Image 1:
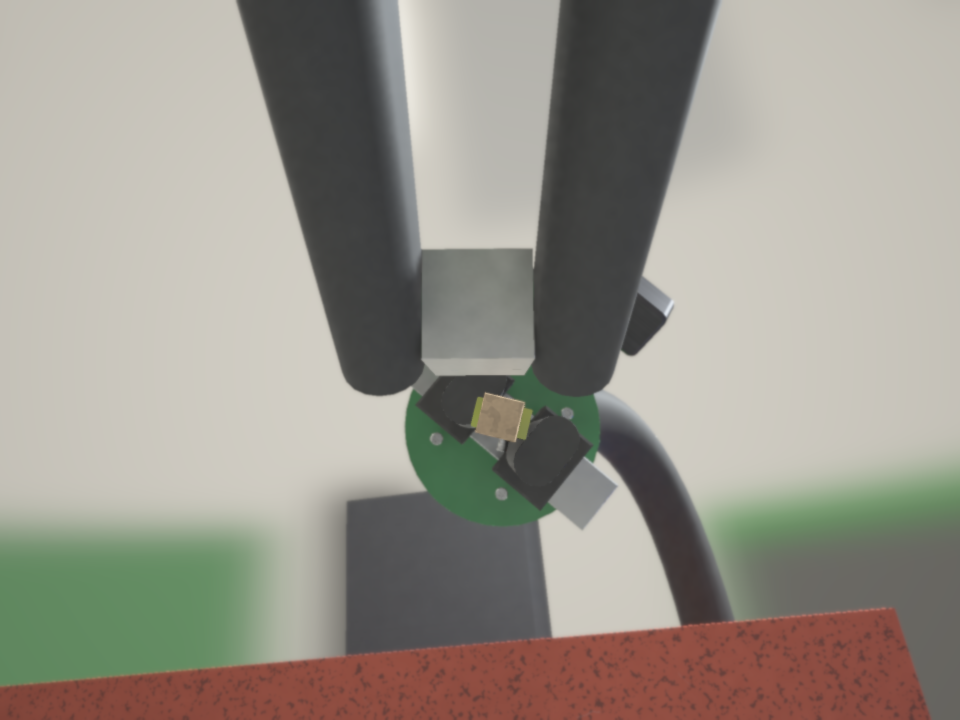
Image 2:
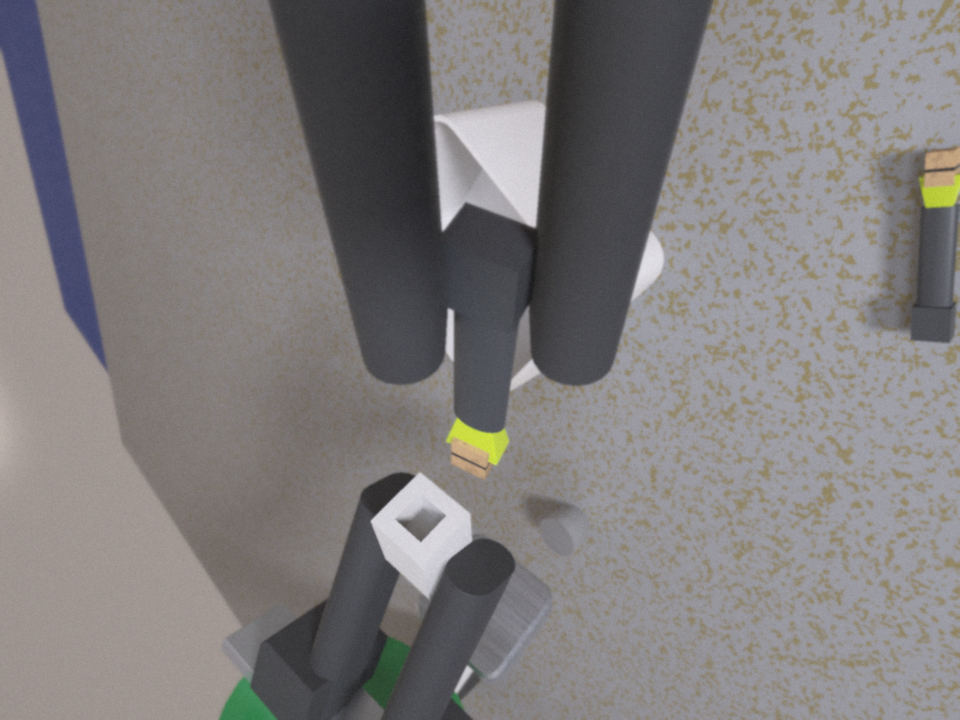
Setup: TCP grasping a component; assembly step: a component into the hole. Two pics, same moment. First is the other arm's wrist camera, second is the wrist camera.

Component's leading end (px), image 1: (499, 417)
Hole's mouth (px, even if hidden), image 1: (479, 331)
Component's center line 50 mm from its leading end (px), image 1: (507, 421)
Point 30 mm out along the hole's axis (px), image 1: (481, 353)
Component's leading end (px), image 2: (476, 457)
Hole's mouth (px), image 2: (420, 517)
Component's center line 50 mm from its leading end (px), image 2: (486, 307)
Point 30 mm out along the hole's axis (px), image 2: (405, 450)
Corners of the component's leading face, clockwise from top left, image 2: (468, 435), (500, 450), (484, 480), (451, 464)
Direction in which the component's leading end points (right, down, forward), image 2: [-0.03, 0.56, 0.83]
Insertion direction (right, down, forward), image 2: [0.01, 0.60, 0.80]
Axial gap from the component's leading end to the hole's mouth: 10.7 mm
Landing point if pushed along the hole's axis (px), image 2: (477, 480)
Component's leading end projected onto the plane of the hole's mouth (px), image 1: (501, 415)
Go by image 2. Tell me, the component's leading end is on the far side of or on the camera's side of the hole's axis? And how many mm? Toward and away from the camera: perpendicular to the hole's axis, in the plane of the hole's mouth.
Far side, 6.9 mm
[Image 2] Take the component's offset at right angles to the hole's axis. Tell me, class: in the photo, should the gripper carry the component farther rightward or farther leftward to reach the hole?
It should carry it farther leftward.
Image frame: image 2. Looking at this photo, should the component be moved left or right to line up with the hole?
It should be moved left.
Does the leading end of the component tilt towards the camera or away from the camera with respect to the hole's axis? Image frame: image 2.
Away
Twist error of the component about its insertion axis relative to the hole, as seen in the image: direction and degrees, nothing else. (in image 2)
counterclockwise 14°
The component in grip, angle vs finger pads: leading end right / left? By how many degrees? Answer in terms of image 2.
Left, 2 degrees
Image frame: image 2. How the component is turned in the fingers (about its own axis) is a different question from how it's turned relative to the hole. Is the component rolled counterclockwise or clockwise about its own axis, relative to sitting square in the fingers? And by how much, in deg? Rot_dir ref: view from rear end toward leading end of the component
Clockwise, 26 degrees
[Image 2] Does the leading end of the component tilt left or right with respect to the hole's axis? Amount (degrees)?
Left, 2 degrees
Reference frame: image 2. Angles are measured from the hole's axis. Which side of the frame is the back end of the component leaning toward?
Right
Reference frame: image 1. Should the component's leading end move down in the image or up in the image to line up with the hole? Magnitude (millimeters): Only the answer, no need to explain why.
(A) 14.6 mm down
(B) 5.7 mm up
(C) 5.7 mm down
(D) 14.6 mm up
D
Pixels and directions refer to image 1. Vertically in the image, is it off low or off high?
Low
